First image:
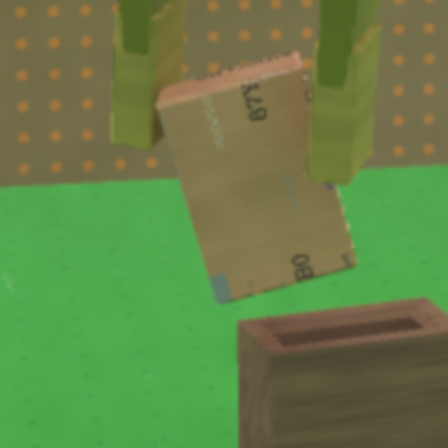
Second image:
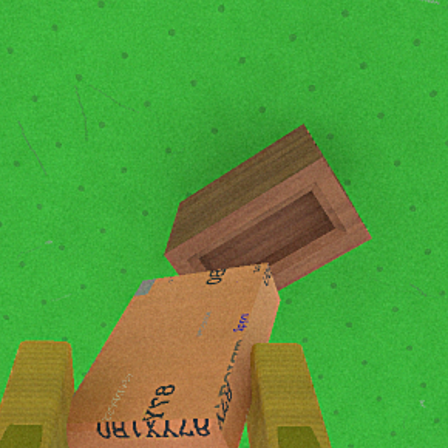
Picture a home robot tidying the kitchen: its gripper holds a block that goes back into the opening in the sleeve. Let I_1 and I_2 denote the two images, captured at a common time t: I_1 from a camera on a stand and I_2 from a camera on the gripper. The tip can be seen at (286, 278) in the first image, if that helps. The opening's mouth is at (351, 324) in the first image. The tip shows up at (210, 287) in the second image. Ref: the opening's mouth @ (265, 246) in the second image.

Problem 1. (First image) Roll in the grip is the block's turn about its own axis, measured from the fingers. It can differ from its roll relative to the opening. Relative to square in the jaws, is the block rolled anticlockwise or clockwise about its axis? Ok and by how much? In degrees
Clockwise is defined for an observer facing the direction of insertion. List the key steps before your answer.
Across its tip, its midline runs from (221, 296) to (352, 260)
Square in the fingers, that would run from (225, 284) to (349, 272)
So it's rolled about 22° anticlockwise
Answer: Anticlockwise, 22°

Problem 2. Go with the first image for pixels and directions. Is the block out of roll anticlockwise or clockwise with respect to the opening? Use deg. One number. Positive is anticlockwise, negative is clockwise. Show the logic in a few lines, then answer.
Across its tip, its midline runs from (221, 296) to (352, 260)
Matched to the opening, that would run from (224, 304) to (347, 252)
So it's rolled about 16° clockwise
Answer: -16

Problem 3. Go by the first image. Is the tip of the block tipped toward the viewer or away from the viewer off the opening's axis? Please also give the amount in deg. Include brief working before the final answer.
If it were straight, the block would be seen about 72° from end-on
It's seen about 65° from end-on
Its tail end leans 72 - 65 = 7° toward the viewer, so its tip points away from the viewer
Answer: Away, 7°

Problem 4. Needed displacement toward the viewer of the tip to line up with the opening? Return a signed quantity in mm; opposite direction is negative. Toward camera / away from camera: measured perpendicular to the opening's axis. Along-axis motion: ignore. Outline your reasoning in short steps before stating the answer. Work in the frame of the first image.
The first image: tip at (286, 278), opening at (351, 324)
The second image: tip at (210, 287), opening at (265, 246)
Let g be the gap along the axis, d the offset away from the first image's camera, and s the offset to the right in the first image
s ≈ -13.8 mm
In the first image it looks 9.7 mm out along the axis: 0.94 g + 0.33 d + 0.01 s = 9.7
In the second image it looks 8.0 mm out along the axis: 0.36 g - 0.93 d - 0.1 s = 8.0
Solving: g = 11.4 mm, d = -2.7 mm
Answer: -2.7

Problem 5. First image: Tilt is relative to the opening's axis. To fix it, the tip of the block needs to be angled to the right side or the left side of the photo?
It needs to be angled to the left side.
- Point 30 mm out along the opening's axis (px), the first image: (351, 189)
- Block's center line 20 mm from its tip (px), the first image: (262, 194)
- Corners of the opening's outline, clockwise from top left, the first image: (272, 325), (411, 308), (430, 324), (289, 342)
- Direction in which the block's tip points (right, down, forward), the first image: [0.25, 0.93, 0.28]
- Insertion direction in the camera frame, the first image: [0.00, 0.99, 0.15]
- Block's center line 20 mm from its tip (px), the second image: (185, 343)
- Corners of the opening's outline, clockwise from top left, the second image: (197, 261), (312, 192), (336, 231), (222, 296)
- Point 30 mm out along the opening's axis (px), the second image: (271, 300)
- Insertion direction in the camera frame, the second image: [0.09, -0.35, 0.93]
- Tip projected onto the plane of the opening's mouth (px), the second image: (212, 268)
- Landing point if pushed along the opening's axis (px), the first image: (287, 329)

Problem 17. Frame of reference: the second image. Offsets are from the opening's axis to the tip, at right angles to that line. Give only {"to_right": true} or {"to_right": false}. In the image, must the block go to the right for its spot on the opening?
{"to_right": true}

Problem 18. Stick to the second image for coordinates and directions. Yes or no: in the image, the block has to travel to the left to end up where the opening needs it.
No
